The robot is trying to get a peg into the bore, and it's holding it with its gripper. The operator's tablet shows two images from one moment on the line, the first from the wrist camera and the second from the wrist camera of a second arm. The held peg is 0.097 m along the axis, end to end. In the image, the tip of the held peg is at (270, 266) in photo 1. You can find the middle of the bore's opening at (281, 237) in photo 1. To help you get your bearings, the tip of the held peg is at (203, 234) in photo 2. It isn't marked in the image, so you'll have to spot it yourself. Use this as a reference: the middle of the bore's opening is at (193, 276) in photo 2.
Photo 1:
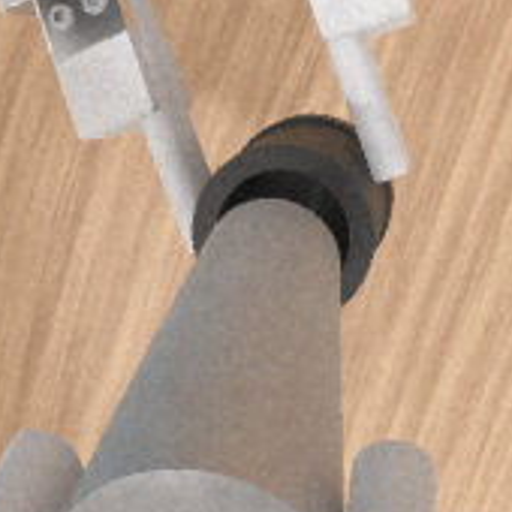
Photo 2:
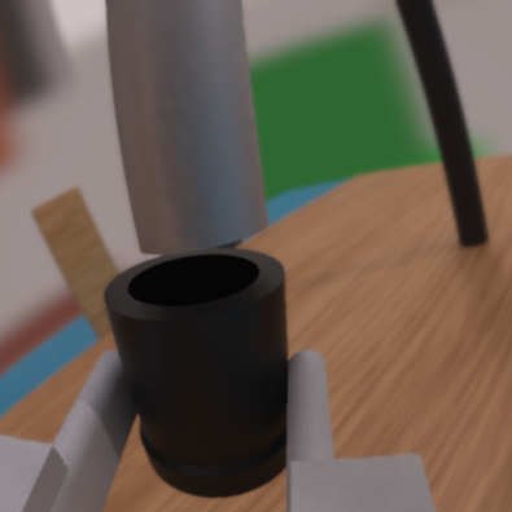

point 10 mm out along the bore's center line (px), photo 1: (272, 250)
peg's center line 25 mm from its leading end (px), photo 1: (259, 312)
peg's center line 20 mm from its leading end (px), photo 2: (187, 130)
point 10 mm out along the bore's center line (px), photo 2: (186, 225)
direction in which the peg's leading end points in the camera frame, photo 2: [0.10, 0.90, 0.41]
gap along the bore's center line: 7.1 mm
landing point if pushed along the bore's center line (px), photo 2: (207, 269)
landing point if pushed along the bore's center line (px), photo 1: (277, 256)
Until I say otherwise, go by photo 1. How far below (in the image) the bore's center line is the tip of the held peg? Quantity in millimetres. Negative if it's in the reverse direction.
3.8
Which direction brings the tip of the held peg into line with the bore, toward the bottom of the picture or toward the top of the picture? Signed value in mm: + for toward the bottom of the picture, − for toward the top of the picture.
-3.8
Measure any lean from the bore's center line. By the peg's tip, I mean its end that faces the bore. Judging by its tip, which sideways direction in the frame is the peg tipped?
Left
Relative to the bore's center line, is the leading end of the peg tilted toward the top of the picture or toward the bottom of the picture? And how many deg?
1° up
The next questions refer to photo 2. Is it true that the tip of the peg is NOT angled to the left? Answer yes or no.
yes
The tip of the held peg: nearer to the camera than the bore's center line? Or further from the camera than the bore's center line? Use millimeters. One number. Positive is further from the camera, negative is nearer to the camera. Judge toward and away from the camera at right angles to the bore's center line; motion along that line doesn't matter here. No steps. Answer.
2.5
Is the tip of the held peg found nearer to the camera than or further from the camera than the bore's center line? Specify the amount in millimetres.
2.5 mm further
